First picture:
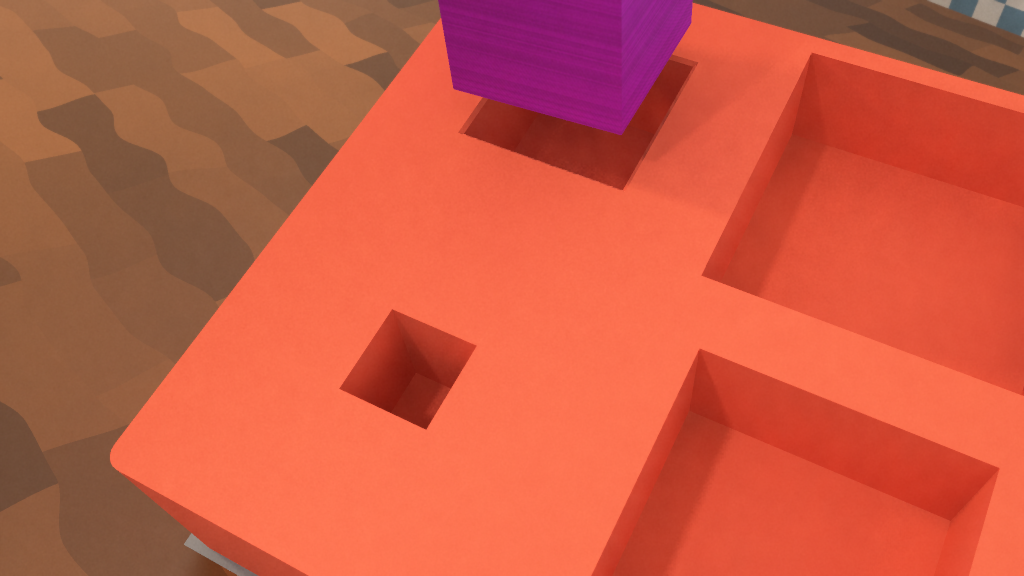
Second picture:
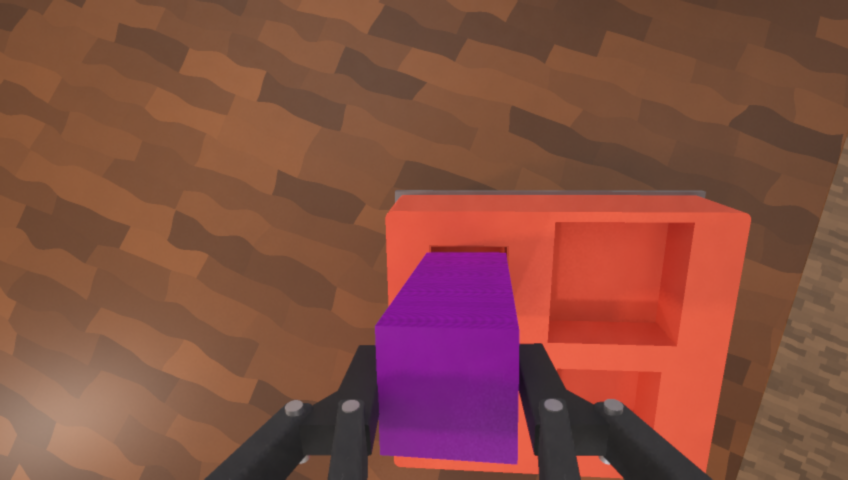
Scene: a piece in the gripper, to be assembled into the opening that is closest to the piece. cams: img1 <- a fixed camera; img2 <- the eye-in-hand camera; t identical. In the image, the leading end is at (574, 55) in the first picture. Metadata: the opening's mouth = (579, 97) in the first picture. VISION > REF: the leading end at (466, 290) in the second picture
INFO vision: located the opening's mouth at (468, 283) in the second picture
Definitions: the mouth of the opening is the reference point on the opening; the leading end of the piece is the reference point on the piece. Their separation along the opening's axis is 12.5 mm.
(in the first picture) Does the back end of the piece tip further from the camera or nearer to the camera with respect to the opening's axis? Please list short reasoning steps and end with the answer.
If it were straight, the piece would be seen about 45° from end-on
It's seen about 52° from end-on
Its back end leans 52 - 45 = 7° further from the camera, so its leading end points nearer to the camera
=> Further
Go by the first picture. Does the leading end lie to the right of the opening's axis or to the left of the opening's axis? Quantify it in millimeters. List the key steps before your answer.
Leading end at (574, 55), opening at (579, 97)
Gap along the axis ≈ 12.5 mm
Pushed straight in, it lands at (575, 94)
Its miss has a component of 3.6 px to the left
Scale that way ≈ 4.26 px/mm
Offset = 3.6 / 4.26 = 0.8 mm
=> Left, 0.8 mm
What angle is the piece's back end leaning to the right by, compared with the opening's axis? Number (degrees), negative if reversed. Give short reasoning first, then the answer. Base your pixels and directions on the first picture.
Leading end at (574, 55)
10 mm back along its center line: (572, 18)
If it were straight, that would be at (572, 21)
The difference has a component of 0.2 px to the left
At about 4.63 px/mm, that's 0.2 / 4.63 = 0.0 mm
Its back end leans asin(0.0 / 10) = 0° that way
=> 0
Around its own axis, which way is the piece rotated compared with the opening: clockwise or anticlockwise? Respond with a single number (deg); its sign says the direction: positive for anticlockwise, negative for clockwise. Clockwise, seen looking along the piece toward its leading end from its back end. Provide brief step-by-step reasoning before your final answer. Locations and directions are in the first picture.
Across its leading end, its midline runs from (495, 36) to (658, 76)
Matched to the opening, that would run from (496, 35) to (657, 77)
So it's rolled about 1° anticlockwise
=> 1
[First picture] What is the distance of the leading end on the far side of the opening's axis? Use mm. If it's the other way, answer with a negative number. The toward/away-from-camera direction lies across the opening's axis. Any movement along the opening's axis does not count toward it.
1.0
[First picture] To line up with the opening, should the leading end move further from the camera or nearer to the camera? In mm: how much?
Nearer, 1.0 mm
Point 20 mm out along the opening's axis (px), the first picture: (577, 33)
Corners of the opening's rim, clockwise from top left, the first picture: (541, 18), (693, 63), (622, 187), (463, 131)
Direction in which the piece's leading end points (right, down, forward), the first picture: [0.09, 0.62, 0.78]
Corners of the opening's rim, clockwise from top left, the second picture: (430, 246), (507, 247), (504, 318), (431, 316)
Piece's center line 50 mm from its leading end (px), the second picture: (459, 323)
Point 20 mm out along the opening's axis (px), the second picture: (468, 297)
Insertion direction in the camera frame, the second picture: [0.08, -0.26, 0.96]
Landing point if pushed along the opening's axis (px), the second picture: (466, 282)
